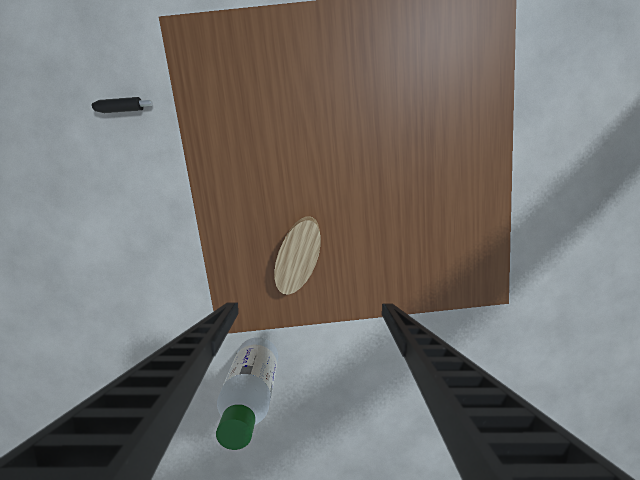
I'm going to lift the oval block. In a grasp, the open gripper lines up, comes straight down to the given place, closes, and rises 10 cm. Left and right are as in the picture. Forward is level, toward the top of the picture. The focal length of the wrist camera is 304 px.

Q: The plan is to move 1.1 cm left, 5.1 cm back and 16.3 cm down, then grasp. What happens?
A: A finger catches its edge, and pushes it aside.
